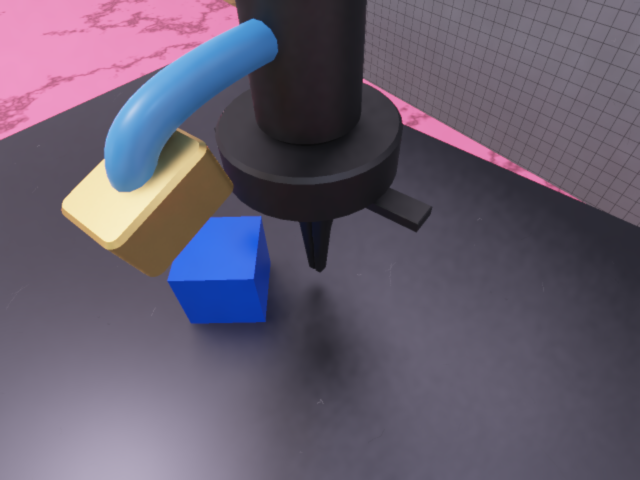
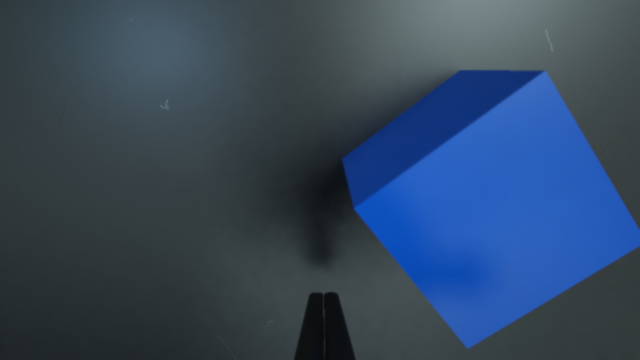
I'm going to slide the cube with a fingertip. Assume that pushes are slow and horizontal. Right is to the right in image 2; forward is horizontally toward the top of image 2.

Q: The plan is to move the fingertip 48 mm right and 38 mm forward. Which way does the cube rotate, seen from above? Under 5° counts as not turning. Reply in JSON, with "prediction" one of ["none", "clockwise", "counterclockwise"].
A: {"prediction": "counterclockwise"}
